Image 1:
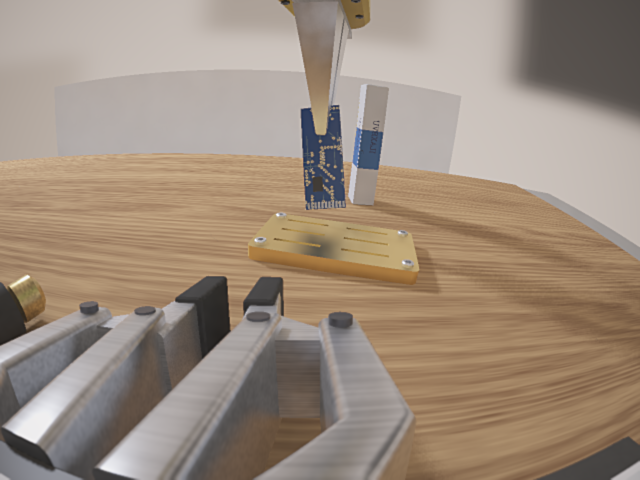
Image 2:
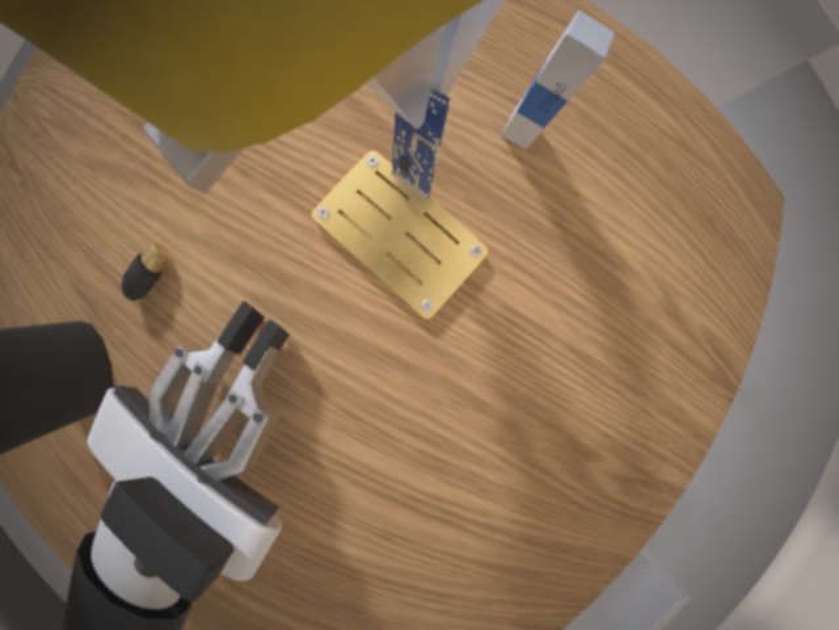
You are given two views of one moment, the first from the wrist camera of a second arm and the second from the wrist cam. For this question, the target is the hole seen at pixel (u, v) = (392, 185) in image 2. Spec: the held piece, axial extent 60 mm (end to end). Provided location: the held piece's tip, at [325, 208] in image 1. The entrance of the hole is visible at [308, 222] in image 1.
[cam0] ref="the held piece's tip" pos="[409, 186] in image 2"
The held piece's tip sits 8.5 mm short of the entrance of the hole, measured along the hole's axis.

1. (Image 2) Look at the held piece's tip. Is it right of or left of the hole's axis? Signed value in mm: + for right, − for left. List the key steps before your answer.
Bottom at [409, 186], hole at [392, 185]
Gap along the axis ≈ 8.5 mm
Pushed straight in, it lands at [409, 191]
Its miss has a component of 17.3 px right
Scale that way ≈ 1.95 px/mm
Offset = 17.3 / 1.95 = 8.9 mm
Final answer: 8.9
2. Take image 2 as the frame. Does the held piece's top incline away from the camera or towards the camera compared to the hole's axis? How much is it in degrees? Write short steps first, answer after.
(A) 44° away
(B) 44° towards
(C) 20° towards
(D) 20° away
Bottom at [409, 186]
30 mm back along its center line: [415, 142]
If it were straight, that would be at [411, 163]
The difference has a component of 22.8 px away from the camera
At about 2.17 px/mm, that's 22.8 / 2.17 = 10.5 mm
Its top leans asin(10.5 / 30) = 20° that way, so its bottom points towards the camera
Final answer: D
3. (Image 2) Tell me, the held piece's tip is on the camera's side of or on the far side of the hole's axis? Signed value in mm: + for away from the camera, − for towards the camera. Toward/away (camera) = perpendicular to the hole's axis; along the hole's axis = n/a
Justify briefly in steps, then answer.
Image 2: bottom at [409, 186], hole at [392, 185]
Image 1: bottom at [325, 208], hole at [308, 222]
Let g be the gap along the axis, d the offset away from image 2's camera, and s the offset to the right in image 2
s ≈ 8.9 mm
In image 2 it looks -1.5 mm out along the axis: 0.31 g + 0.95 d - 0.08 s = -1.5
In image 1 it looks 8.7 mm out along the axis: 0.93 g + 0.3 d + 0.21 s = 8.7
Solving: g = 8.5 mm, d = -3.6 mm
Final answer: -3.6
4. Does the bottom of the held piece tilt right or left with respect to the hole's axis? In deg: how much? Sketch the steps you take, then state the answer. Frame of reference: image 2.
Bottom at [409, 186]
30 mm back along its center line: [415, 142]
If it were straight, that would be at [411, 163]
The difference has a component of 5.7 px right
At about 2.45 px/mm, that's 5.7 / 2.45 = 2.3 mm
Its top leans asin(2.3 / 30) = 4° that way, so its bottom points left
Final answer: 4° left
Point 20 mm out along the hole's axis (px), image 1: [310, 189]
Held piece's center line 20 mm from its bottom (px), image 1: [323, 173]
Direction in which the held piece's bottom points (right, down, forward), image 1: [0.05, 0.99, 0.09]
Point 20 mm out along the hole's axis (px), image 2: [390, 171]
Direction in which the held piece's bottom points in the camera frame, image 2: [-0.11, 0.31, 0.94]
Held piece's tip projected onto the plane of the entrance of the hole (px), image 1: [324, 222]
